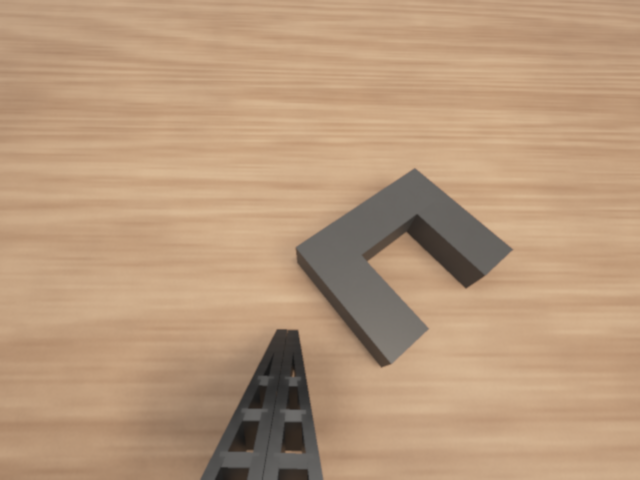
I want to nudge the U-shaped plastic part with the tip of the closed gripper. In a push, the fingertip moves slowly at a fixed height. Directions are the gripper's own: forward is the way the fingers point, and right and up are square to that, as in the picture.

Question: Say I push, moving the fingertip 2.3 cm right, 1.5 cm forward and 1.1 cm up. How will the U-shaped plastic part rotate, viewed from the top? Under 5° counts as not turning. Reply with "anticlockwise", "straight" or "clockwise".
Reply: straight

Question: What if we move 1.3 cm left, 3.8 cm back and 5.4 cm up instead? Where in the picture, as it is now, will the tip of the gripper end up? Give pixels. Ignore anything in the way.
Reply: (192, 265)
